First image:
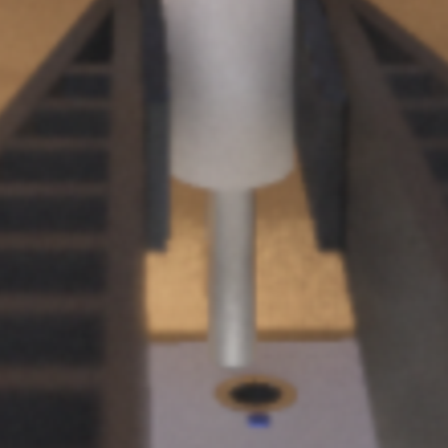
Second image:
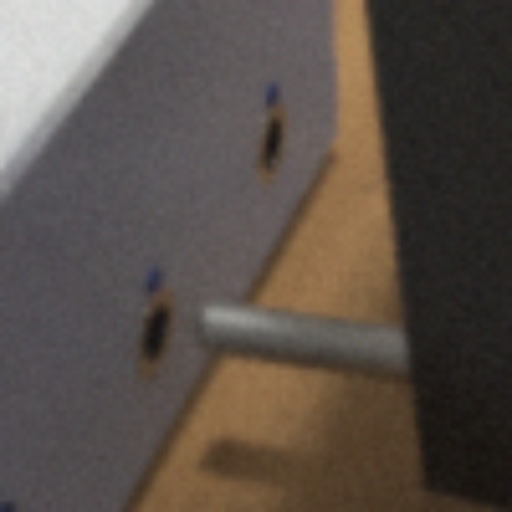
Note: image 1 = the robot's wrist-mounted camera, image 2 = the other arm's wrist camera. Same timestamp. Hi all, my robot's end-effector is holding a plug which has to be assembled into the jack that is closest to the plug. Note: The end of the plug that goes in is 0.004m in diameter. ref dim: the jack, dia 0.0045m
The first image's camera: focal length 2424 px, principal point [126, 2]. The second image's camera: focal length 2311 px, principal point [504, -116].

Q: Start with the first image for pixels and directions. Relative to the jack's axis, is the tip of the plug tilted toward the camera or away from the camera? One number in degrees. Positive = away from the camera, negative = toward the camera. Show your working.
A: Tip at [232, 361]
30 mm back along its center line: [228, 22]
If it were straight, that would be at [233, 16]
The difference has a component of 6.1 px toward the camera
At about 3.92 px/mm, that's 6.1 / 3.92 = 1.6 mm
Its rear end leans asin(1.6 / 30) = 3° that way, so its tip points away from the camera
=> 3
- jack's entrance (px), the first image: [255, 394]
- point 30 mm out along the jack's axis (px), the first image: [257, 51]
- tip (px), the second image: [203, 325]
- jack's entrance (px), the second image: [156, 333]
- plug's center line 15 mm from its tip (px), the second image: [396, 354]
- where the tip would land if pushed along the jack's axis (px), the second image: [166, 318]
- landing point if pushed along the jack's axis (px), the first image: [232, 394]
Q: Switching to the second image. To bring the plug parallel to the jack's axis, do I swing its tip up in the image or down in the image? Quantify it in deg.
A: up, 3°
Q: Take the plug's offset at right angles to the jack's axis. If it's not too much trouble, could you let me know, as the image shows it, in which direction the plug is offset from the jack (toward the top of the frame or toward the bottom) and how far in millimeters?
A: Toward the top of the frame, 1.2 mm
